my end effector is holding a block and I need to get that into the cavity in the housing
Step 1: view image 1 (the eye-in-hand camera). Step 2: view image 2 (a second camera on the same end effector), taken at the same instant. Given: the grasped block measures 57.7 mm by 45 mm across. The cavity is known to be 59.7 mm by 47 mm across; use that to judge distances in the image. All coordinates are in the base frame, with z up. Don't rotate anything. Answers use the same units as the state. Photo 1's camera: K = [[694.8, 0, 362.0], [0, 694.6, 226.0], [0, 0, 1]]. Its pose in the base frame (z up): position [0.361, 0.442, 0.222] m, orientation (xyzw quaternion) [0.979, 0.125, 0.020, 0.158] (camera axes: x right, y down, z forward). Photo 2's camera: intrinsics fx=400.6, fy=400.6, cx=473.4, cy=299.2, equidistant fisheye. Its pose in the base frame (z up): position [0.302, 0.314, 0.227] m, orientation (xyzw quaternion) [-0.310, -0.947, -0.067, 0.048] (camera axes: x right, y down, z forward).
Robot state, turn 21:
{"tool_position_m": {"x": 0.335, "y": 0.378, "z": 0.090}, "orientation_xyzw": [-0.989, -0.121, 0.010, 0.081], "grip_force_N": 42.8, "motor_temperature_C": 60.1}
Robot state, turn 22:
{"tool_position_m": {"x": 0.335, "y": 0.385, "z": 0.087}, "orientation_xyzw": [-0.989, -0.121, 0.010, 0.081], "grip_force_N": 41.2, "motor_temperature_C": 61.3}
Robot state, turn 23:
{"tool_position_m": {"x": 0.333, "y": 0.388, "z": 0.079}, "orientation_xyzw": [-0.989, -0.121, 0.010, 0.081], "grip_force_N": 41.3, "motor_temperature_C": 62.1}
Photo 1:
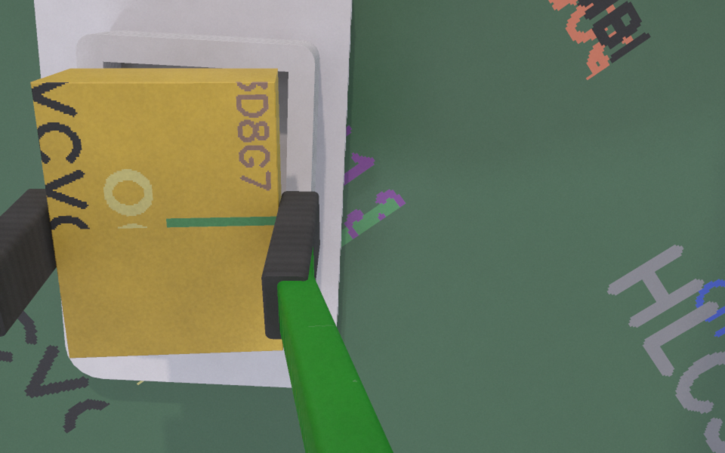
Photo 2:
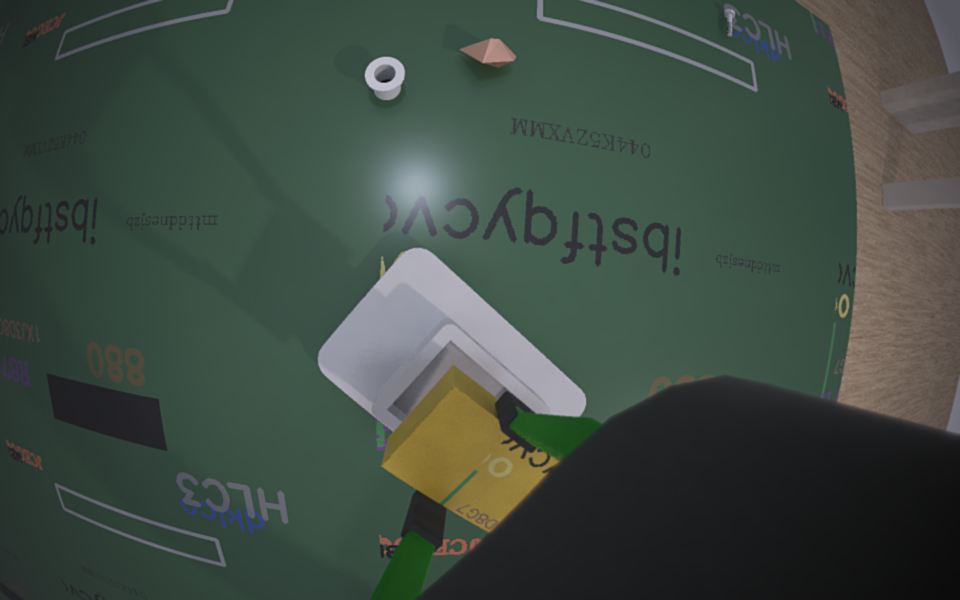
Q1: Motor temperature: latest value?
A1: 62.1 C
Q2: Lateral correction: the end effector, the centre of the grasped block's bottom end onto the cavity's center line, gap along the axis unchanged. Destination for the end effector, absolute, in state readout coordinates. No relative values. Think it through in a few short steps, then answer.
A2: Now at {"x": 0.333, "y": 0.388, "z": 0.079}
Move by {"x": -0.001, "y": -0.003, "z": 0.000}
x: 0.333 - 0.001 = 0.332
y: 0.388 - 0.003 = 0.385
z: 0.079 + 0.000 = 0.079
Answer: {"x": 0.332, "y": 0.385, "z": 0.079}
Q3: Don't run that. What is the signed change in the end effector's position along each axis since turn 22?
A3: {"x": -0.002, "y": 0.003, "z": -0.008}
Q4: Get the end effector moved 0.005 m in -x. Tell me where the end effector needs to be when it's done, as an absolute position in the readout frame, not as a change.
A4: {"x": 0.328, "y": 0.388, "z": 0.079}
